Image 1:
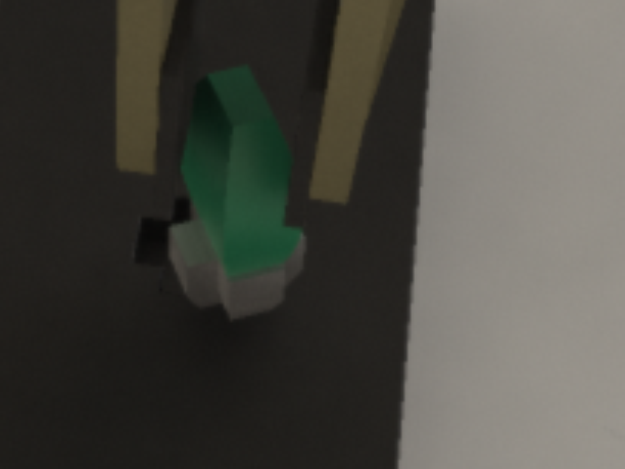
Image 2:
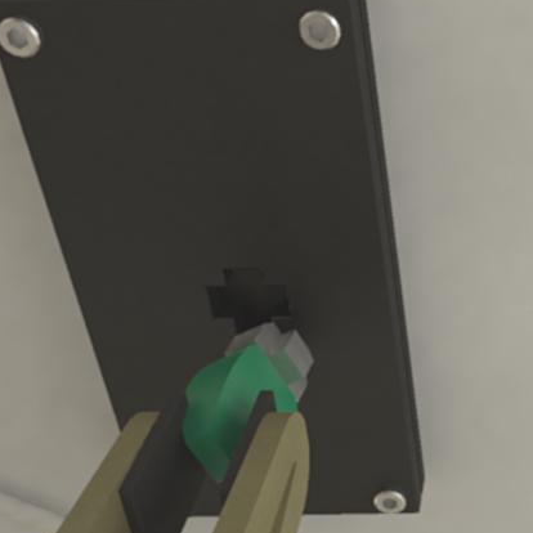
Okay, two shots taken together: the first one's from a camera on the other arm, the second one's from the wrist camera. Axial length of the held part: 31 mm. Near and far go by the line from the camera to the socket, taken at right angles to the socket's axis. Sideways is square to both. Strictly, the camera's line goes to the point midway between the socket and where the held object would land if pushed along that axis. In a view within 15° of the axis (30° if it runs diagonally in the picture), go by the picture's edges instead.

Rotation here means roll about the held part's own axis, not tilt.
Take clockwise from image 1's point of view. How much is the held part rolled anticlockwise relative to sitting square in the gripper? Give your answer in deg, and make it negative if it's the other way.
27

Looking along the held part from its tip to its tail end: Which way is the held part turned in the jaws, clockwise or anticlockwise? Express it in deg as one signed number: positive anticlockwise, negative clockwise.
-27

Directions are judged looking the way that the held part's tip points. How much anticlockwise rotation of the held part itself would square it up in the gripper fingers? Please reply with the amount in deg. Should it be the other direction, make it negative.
-27

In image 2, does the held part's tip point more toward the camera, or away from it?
Away
